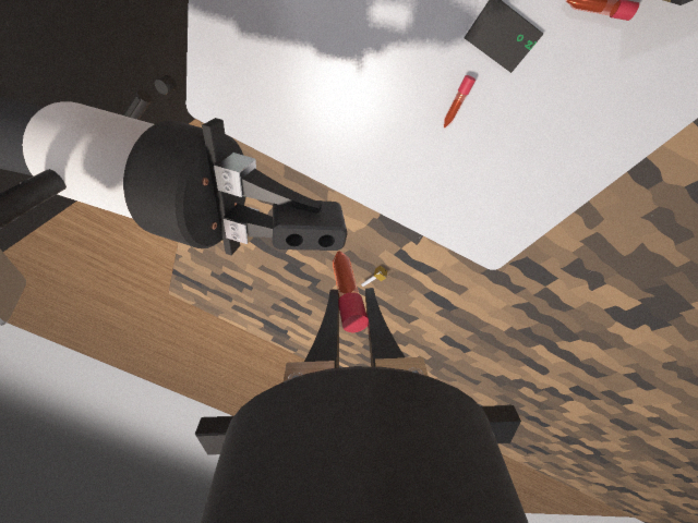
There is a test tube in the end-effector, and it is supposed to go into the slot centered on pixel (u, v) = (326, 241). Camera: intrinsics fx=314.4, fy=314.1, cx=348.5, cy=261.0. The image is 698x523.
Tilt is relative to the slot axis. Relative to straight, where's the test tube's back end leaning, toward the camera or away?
It's leaning toward the camera.

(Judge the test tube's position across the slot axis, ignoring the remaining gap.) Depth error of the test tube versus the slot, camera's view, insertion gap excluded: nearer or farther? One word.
nearer

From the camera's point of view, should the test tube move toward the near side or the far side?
Toward the far side.

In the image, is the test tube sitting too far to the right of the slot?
Yes

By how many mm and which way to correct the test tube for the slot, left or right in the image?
6.2 mm left
